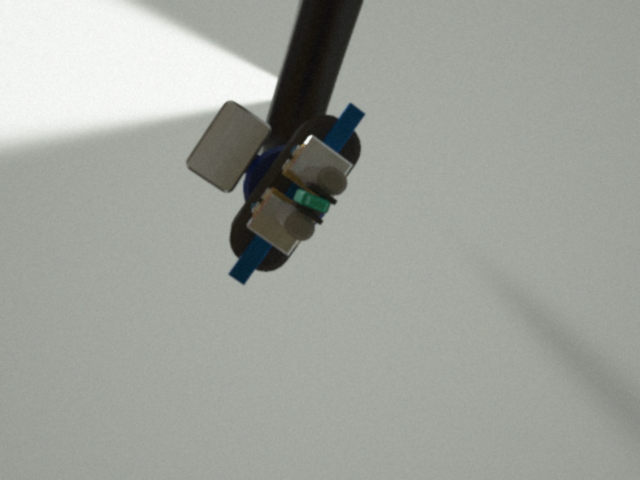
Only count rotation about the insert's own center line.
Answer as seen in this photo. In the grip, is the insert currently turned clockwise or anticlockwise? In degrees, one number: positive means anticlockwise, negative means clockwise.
14
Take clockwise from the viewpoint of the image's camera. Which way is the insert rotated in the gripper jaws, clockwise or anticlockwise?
Anticlockwise
